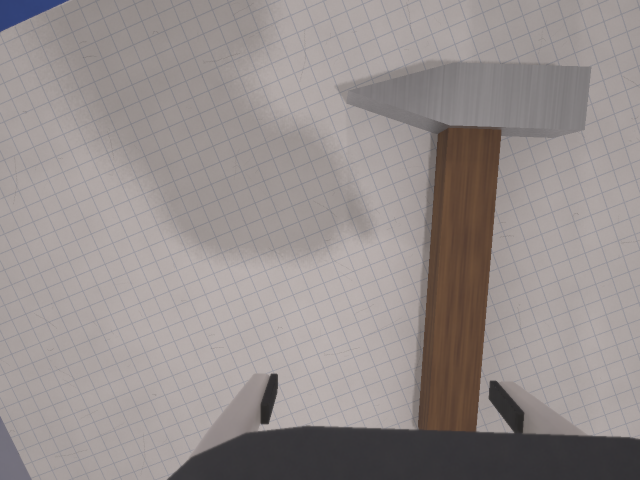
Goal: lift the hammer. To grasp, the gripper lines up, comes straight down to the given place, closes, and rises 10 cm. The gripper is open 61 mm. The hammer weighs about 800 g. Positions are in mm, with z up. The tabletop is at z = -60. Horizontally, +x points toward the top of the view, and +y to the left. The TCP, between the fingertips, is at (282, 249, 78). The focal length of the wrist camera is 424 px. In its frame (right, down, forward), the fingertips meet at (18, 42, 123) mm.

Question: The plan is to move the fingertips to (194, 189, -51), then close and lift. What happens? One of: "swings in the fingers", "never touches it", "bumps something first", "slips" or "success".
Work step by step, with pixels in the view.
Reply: Open fingertips: (404, 427) and (504, 430)
Their height above the table: 9 mm
Way in: clear.
The fingers overlap it by 14 mm from their tips.
Width at the pads: 27 mm
Once gripped, the pads press on it head-on.
Weight: about 800 g
Center of mass: (477, 120), 183 mm horizontally from the middle of where it's gripped
That's more twist than the pads can resist.
Answer: swings in the fingers

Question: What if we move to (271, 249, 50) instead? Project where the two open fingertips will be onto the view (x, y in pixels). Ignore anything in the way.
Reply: (288, 376) and (458, 381)

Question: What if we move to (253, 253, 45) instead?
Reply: (278, 415) and (441, 420)

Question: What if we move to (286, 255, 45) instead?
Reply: (272, 331) and (438, 336)

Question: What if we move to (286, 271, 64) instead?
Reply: (215, 351) and (403, 357)
